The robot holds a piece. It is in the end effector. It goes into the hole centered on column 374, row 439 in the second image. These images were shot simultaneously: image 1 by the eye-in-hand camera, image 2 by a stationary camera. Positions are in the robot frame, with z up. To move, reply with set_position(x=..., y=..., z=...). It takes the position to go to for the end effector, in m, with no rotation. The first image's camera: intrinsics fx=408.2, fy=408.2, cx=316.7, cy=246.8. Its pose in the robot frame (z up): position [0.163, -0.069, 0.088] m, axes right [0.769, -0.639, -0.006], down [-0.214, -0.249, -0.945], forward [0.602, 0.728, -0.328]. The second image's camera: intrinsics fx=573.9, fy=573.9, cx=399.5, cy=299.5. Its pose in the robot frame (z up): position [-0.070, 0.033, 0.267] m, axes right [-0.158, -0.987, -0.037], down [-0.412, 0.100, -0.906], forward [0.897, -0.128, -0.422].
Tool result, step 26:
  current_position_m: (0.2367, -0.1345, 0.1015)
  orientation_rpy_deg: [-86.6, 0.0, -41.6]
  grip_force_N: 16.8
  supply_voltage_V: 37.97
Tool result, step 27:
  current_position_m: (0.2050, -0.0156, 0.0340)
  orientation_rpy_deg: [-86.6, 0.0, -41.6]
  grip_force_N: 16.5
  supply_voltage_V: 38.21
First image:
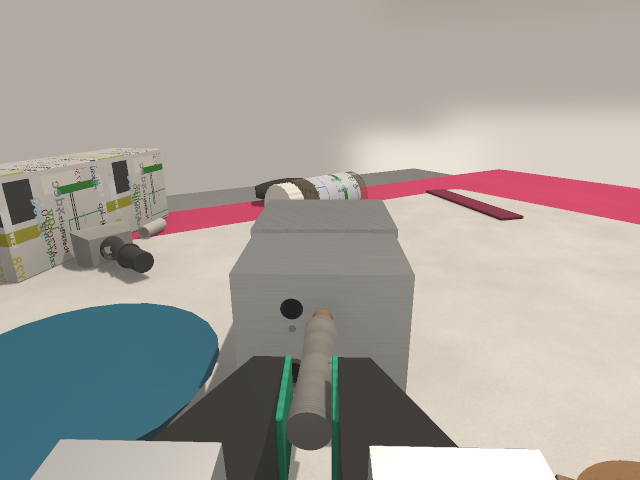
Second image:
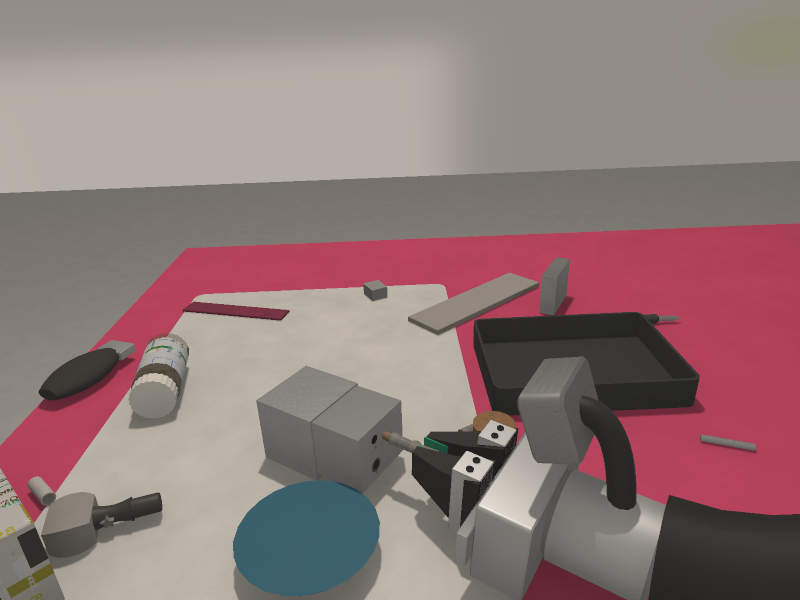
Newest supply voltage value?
38.21 V
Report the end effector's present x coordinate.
0.2050
